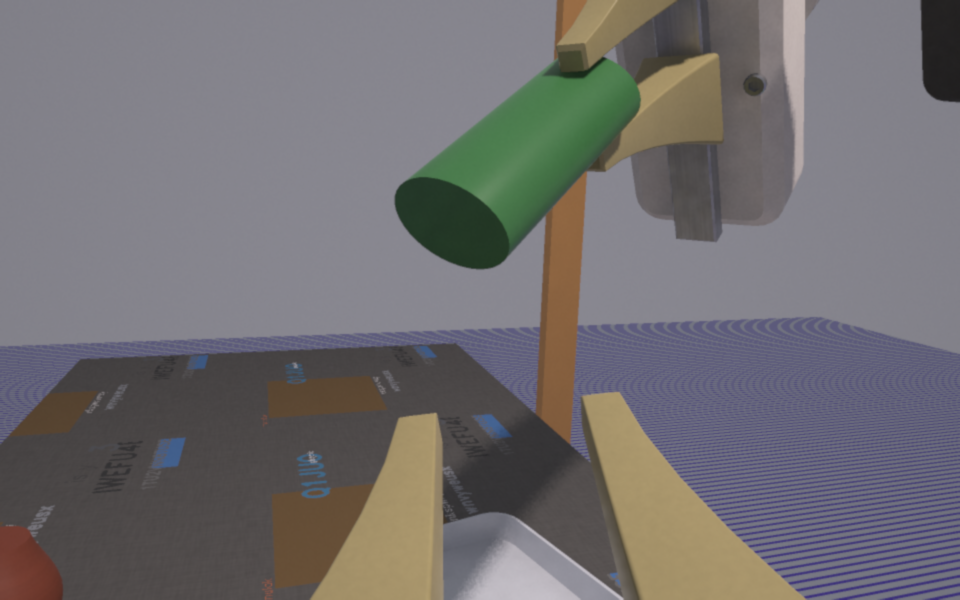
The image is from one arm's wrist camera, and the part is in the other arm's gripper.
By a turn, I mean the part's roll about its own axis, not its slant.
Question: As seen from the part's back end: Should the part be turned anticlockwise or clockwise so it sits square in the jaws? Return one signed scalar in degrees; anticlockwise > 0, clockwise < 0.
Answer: -17
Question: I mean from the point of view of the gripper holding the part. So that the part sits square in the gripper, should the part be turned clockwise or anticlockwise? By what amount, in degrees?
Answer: Clockwise, 17 degrees
